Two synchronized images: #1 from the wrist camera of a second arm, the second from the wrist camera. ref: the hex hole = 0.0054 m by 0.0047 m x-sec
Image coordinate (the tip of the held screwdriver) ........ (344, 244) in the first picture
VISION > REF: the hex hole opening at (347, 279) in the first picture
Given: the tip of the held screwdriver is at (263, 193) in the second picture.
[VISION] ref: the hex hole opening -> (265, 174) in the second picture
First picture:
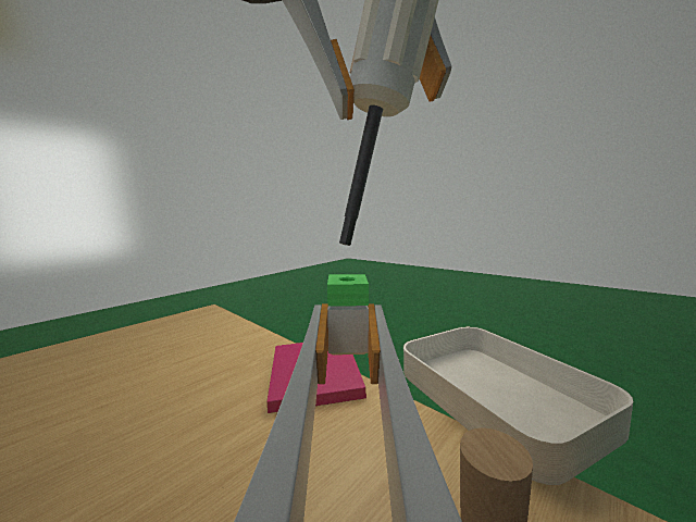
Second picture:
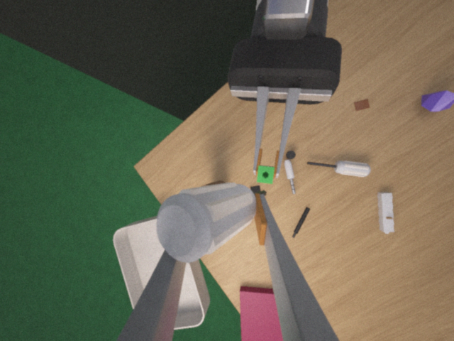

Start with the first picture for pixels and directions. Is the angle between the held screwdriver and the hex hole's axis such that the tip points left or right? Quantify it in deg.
Left, 13°
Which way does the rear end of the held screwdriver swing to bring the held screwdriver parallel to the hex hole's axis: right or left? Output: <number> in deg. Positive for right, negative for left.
-13
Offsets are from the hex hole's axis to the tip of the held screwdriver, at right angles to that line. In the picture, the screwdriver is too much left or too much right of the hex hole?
Too much left
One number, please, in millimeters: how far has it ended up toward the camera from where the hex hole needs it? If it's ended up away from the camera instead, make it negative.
-13.3 mm
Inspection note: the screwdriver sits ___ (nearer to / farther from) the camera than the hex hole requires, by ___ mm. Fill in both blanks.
Farther from, 13.3 mm
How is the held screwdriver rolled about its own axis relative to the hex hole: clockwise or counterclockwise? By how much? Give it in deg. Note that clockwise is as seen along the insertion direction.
Unclear from this view: somewhere between 11° clockwise and 27° counterclockwise. A closer look or another angle would help.
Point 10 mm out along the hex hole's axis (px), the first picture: (347, 249)
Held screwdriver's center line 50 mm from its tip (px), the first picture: (377, 101)
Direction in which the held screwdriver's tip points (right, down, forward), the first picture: [-0.22, 0.96, 0.17]
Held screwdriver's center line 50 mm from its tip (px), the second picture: (238, 203)
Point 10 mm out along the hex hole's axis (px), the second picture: (265, 175)
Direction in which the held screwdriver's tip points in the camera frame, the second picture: [0.44, -0.01, 0.90]
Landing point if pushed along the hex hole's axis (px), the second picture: (264, 191)
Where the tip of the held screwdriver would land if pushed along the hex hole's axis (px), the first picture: (345, 270)
